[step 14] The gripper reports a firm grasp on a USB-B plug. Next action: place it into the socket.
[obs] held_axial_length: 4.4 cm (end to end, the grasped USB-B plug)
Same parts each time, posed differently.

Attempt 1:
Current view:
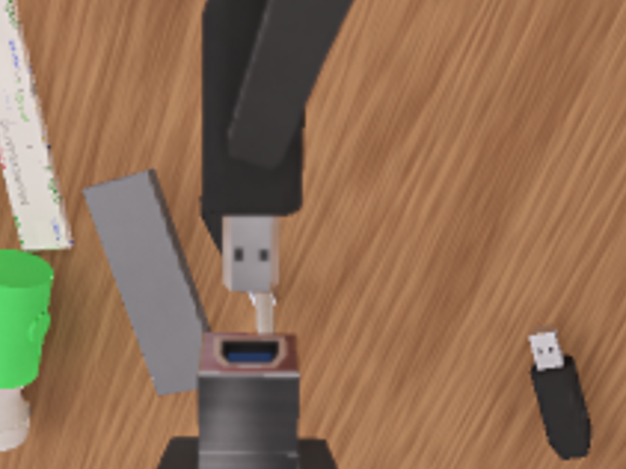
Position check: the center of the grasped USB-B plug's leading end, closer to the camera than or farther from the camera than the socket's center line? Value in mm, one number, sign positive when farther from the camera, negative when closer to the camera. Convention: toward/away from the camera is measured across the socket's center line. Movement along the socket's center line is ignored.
0.0

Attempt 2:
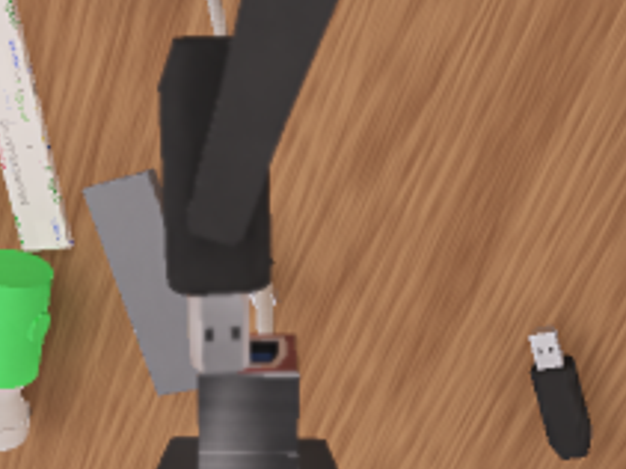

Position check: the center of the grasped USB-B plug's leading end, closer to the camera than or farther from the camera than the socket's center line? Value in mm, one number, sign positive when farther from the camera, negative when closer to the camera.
-9.5

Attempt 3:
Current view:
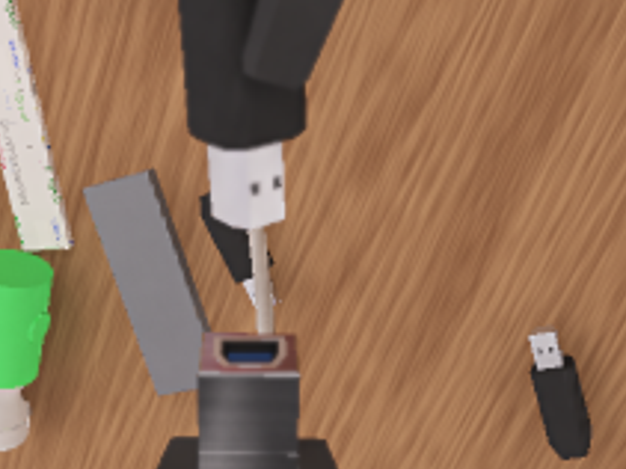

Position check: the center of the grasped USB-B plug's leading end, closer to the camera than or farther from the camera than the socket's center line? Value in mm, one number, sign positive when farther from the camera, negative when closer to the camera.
-5.1
